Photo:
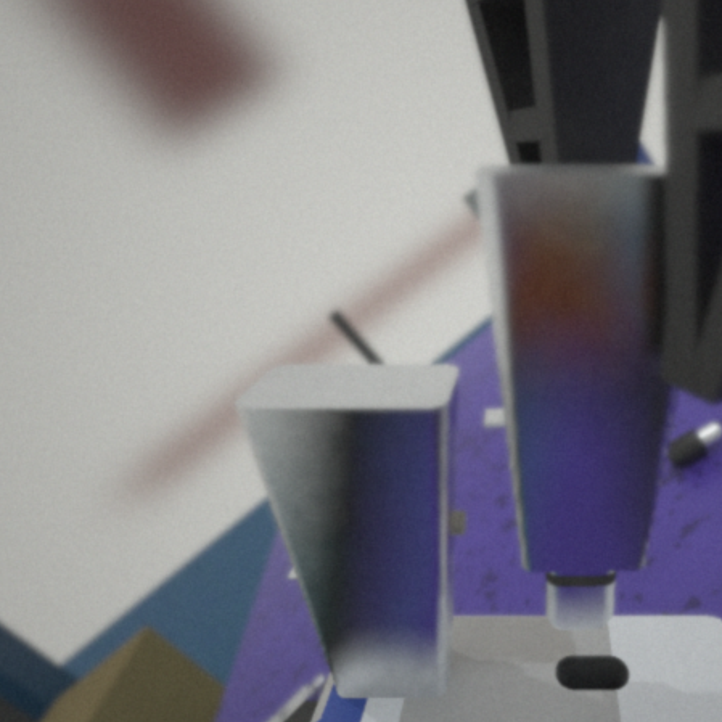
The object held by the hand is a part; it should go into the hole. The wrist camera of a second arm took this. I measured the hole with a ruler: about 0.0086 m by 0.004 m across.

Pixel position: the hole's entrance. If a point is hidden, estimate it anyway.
[592, 672]
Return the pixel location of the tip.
[579, 619]
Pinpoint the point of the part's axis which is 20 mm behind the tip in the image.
[584, 477]
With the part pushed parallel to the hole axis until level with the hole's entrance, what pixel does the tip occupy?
[577, 672]
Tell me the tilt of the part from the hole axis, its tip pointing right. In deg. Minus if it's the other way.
0
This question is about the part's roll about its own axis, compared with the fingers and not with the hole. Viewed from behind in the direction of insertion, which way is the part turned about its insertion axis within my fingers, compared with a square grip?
Clockwise
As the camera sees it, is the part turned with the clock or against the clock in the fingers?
with
